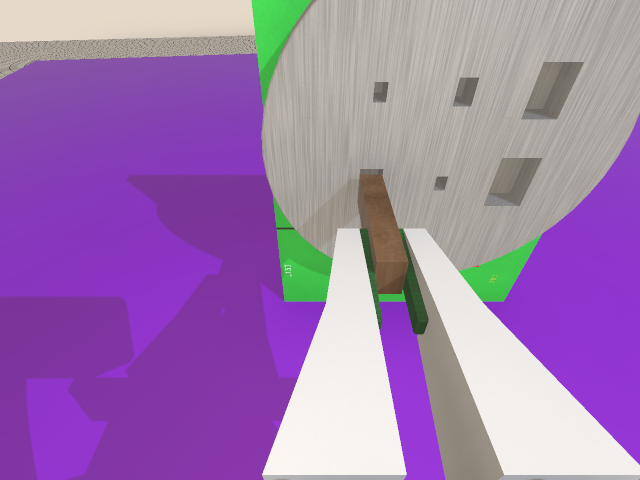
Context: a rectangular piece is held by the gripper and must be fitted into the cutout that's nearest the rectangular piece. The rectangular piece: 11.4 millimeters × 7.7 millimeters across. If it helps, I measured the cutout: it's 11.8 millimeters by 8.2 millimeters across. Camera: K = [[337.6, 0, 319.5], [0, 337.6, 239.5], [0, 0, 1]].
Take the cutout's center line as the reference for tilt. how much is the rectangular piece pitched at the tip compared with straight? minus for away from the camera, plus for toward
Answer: -3°

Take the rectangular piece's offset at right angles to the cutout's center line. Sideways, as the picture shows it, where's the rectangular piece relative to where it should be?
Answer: Too far left

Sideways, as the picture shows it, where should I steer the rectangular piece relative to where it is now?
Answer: Further right

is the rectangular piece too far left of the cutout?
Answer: yes
